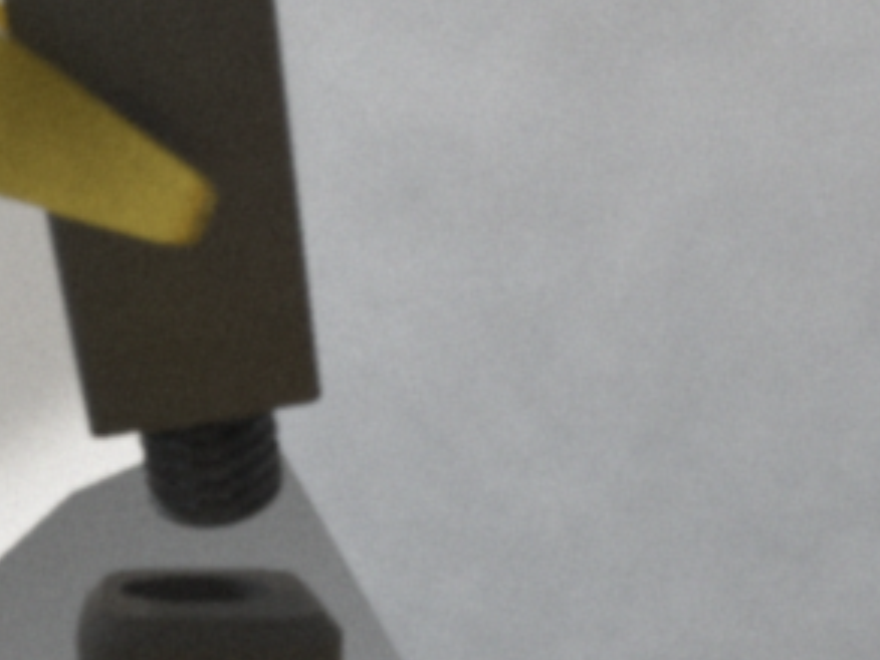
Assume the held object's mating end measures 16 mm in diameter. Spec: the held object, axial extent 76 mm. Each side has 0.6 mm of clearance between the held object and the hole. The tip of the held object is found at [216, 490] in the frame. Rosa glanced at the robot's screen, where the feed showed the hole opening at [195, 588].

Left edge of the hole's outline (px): [118, 587]
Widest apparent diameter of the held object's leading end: 125 px
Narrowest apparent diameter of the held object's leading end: 71 px
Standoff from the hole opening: 10.2 mm
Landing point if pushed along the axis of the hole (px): [215, 577]
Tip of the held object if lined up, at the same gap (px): [196, 496]
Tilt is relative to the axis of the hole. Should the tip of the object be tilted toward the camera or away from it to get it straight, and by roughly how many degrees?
Toward the camera, 29°
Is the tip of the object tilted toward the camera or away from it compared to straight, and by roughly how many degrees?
Away from the camera, 29°
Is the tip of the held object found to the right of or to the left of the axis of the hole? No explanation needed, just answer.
Right
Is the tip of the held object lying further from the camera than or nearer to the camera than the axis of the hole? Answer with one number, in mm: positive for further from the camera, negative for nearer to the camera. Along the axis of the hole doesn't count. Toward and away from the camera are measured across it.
7.0
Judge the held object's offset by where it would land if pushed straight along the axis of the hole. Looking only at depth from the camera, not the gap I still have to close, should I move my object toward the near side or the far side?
Toward the near side.
